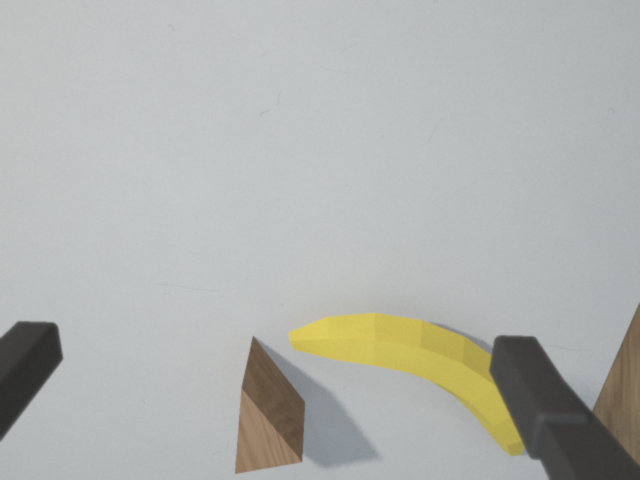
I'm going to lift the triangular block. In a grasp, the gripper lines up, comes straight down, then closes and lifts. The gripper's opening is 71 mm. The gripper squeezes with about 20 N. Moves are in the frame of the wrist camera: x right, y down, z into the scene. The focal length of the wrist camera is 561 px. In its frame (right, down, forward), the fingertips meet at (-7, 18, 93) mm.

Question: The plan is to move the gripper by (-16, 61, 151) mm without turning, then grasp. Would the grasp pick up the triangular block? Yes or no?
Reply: Yes
